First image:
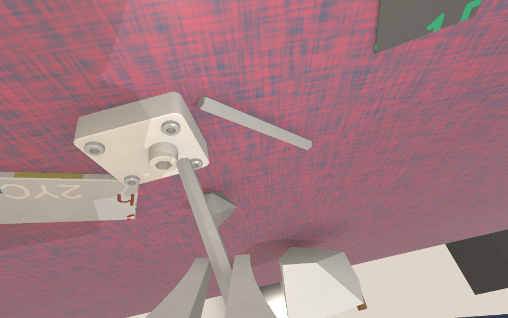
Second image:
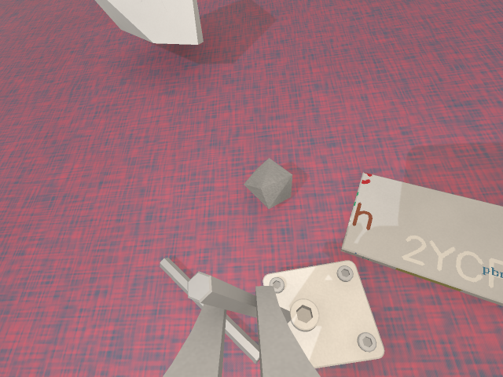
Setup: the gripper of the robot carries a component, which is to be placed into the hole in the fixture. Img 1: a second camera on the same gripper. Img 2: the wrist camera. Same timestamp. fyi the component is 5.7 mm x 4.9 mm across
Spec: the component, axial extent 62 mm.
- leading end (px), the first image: (183, 161)
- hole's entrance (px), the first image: (163, 165)
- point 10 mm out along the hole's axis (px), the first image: (164, 188)
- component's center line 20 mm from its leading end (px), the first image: (199, 206)
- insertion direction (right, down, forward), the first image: [-0.20, -0.81, 0.55]
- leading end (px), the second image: (284, 316)
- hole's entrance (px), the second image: (304, 313)
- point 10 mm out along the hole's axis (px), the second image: (305, 309)
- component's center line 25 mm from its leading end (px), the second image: (262, 309)
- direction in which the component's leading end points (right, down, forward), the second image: [0.36, 0.46, 0.81]
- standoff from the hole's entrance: 0.6 mm
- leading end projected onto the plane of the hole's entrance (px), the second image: (284, 316)
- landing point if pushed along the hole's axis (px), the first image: (183, 160)
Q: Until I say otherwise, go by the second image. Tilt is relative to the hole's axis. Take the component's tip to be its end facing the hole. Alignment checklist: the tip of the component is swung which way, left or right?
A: right
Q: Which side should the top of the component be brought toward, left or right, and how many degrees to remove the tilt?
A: Right, 13.0°
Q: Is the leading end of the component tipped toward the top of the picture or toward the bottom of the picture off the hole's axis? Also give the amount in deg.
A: 1.3° up
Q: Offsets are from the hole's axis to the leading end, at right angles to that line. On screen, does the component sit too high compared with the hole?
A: No
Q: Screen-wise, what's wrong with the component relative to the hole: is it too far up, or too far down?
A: It's too far down on the screen.
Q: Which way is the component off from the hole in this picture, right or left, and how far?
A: Left, 7.4 mm
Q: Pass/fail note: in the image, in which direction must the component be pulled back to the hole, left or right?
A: Right
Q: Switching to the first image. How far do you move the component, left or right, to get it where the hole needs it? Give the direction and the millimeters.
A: 7.0 mm left
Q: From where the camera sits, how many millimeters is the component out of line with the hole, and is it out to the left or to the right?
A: 7.0 mm, to the right
